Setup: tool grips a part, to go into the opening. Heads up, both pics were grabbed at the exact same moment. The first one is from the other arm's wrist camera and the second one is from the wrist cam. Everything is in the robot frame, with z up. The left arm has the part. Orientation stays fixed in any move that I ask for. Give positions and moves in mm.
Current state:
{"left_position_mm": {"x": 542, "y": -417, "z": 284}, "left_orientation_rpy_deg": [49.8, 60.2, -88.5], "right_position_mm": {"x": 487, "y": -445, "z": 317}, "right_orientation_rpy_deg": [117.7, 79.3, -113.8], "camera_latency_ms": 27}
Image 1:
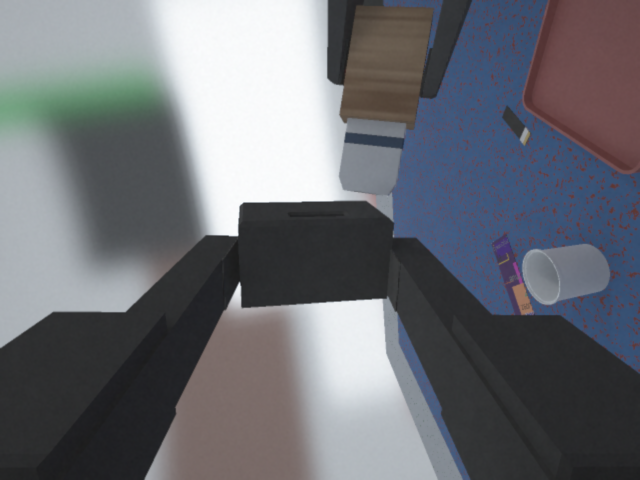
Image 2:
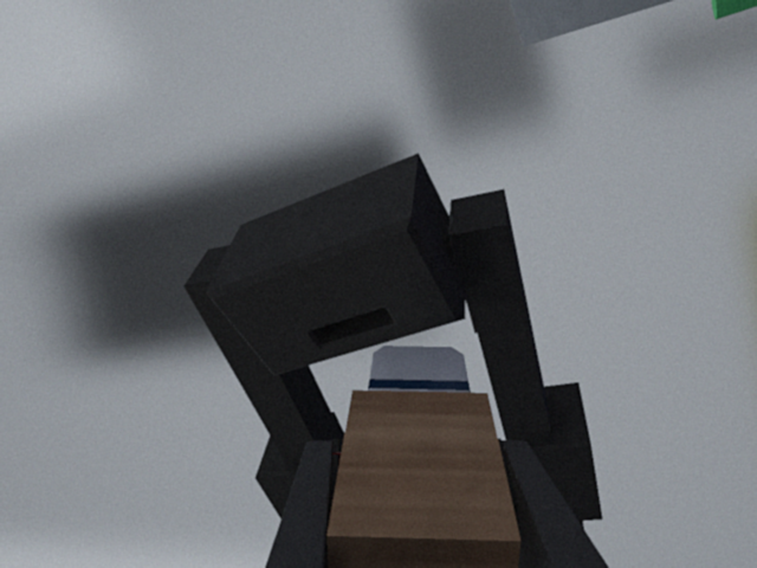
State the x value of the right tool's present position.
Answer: 487 mm
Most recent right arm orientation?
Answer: [117.7, 79.3, -113.8]
